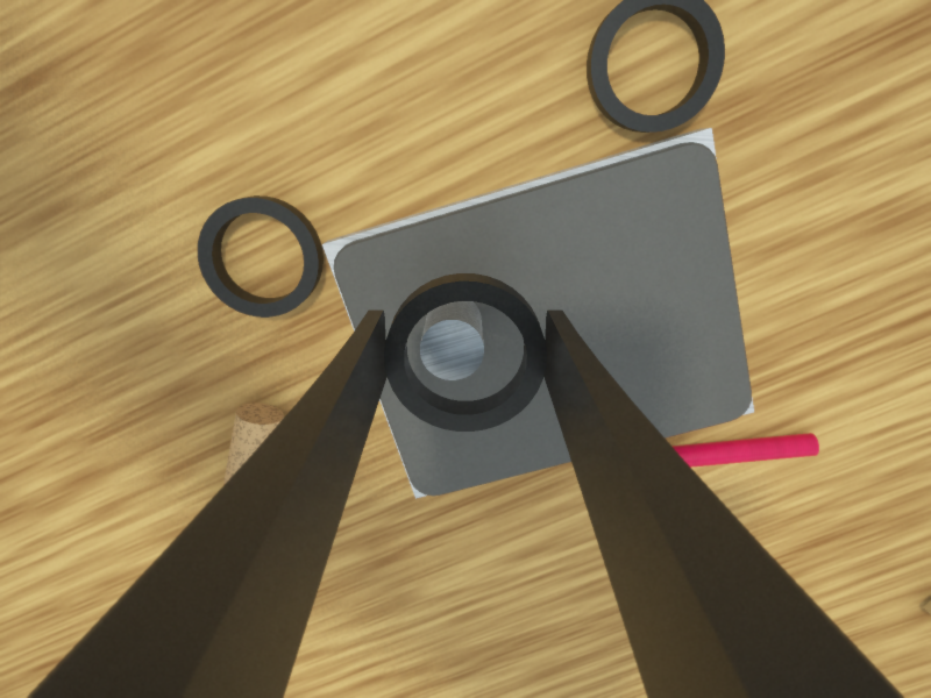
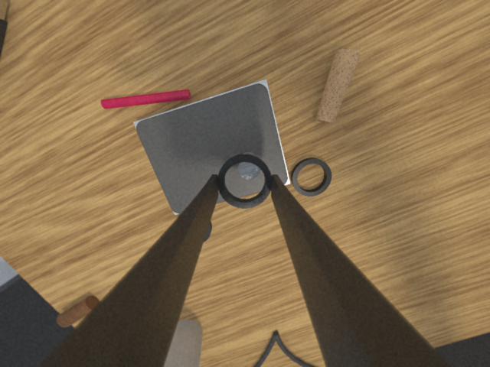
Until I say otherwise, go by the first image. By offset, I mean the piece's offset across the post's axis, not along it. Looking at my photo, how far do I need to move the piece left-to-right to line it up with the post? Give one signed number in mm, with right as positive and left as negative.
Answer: -2.9 mm
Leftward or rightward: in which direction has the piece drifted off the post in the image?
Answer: Rightward
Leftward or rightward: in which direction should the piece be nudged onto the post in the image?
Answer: Leftward
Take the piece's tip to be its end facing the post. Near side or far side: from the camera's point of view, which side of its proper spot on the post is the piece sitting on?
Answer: Near side
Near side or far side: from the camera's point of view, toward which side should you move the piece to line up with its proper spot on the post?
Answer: Far side
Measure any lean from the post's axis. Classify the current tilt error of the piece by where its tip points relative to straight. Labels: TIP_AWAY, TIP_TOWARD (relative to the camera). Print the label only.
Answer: TIP_TOWARD
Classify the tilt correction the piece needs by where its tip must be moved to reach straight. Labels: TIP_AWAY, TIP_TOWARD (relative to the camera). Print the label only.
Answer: TIP_AWAY
